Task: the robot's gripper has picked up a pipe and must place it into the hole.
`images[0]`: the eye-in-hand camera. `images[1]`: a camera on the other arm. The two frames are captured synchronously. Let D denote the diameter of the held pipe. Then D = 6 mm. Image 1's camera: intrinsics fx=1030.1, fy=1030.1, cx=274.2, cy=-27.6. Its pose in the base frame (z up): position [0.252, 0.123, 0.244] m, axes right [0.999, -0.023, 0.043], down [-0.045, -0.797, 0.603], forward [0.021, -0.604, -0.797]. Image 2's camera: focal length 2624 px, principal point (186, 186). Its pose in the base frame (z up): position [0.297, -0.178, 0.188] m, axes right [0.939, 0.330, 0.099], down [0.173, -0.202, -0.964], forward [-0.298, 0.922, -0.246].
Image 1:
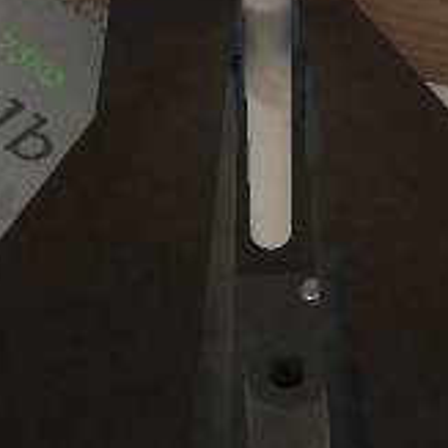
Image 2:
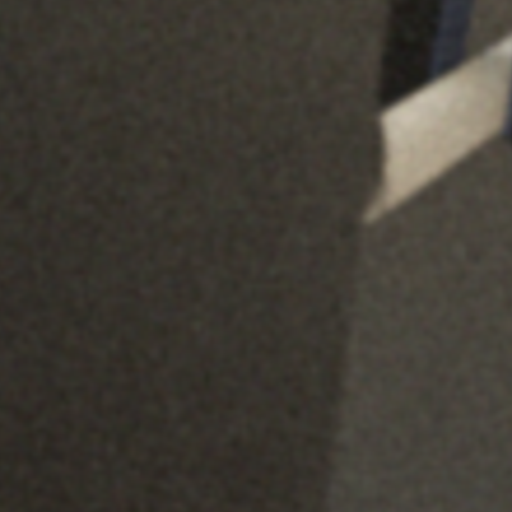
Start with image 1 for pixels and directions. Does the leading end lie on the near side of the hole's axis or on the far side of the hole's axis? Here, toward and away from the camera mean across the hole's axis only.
Far side

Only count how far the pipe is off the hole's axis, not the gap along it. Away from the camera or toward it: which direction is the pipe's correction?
Toward the camera.

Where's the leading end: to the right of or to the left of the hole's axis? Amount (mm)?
Left, 1.8 mm

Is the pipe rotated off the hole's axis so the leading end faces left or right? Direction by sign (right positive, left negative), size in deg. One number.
-1

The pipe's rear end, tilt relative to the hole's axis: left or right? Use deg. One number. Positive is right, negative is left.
+1
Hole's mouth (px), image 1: (287, 371)
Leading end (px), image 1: (270, 232)
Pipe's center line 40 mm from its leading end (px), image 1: (267, 29)
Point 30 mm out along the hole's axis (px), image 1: (284, 251)
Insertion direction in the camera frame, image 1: [0.02, 0.80, 0.60]
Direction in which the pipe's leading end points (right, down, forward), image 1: [0.01, 0.80, 0.60]
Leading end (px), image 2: (347, 186)
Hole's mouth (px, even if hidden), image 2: (281, 143)
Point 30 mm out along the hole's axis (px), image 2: (404, 65)
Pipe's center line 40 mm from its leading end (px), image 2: (483, 96)
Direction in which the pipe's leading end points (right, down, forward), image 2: [-0.34, 0.19, -0.92]
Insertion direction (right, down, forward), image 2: [-0.33, 0.20, -0.92]
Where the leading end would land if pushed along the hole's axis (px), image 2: (241, 264)
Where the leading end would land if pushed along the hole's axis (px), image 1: (274, 326)
